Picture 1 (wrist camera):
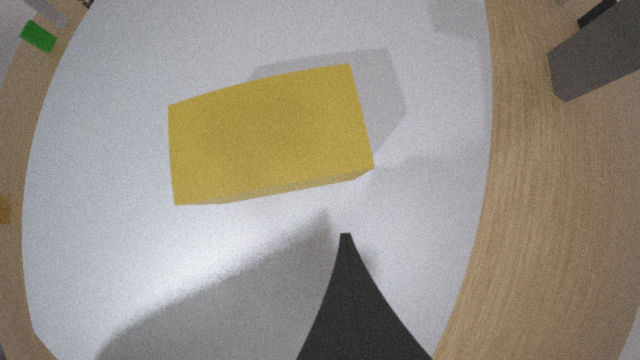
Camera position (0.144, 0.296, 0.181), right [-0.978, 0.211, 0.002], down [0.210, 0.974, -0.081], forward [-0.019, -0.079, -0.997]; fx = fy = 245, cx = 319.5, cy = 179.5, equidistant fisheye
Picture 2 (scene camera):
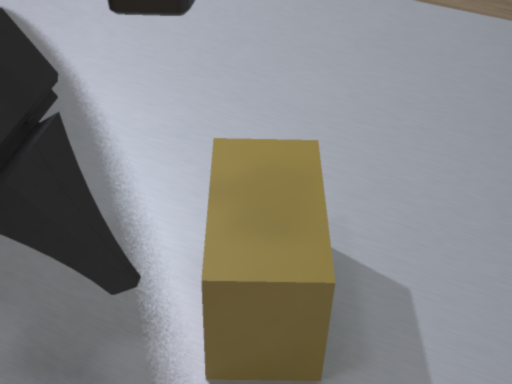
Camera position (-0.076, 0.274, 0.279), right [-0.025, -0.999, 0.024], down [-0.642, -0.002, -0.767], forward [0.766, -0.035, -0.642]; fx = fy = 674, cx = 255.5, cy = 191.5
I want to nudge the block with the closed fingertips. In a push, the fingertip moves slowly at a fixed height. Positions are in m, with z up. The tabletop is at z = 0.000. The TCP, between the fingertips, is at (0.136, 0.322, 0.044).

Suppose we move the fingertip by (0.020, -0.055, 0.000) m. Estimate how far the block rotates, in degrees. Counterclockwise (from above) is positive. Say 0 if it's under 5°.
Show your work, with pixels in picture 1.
The push goes from (344, 242) to (289, 154).
In picture 1, it goes mostly up.
The center of mass is at (271, 146). Projected to the push's height, it's at (268, 142).
The push's line passes right of the center of mass.
Pushing up, right of the center of mass, turns it counterclockwise.
Answer: 10

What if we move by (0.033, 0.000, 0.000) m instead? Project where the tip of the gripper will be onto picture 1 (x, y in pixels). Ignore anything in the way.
(287, 253)

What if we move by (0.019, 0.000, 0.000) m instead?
(311, 249)
